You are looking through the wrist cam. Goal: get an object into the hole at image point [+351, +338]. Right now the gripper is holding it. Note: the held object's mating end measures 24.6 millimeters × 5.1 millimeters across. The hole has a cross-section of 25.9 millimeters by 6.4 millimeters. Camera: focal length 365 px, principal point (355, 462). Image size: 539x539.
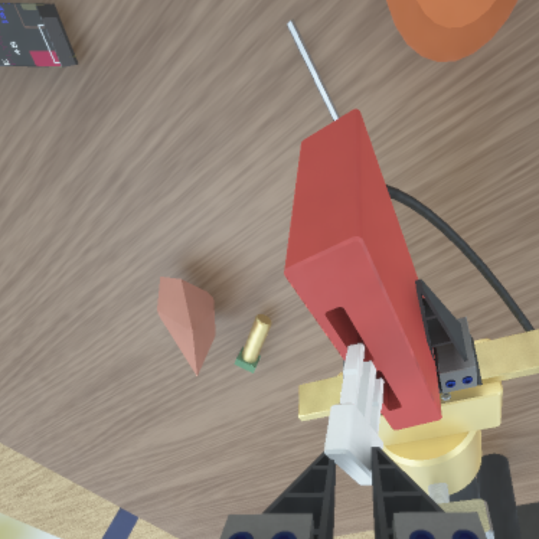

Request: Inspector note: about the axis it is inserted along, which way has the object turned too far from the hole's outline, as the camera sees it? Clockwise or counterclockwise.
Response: clockwise

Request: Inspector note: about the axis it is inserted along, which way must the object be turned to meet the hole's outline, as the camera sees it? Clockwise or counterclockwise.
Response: counterclockwise

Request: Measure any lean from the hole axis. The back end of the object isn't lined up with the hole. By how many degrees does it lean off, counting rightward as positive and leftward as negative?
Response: -7°

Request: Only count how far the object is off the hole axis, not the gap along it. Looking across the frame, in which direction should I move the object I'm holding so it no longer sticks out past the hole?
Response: To the left.

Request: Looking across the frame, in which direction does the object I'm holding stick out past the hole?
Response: To the right.

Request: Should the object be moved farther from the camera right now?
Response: No

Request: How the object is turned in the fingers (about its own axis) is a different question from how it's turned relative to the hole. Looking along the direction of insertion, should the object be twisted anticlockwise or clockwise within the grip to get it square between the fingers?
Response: clockwise

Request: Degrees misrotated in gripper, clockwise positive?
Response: -23°

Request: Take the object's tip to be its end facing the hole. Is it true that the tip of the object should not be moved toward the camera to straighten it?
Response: Yes
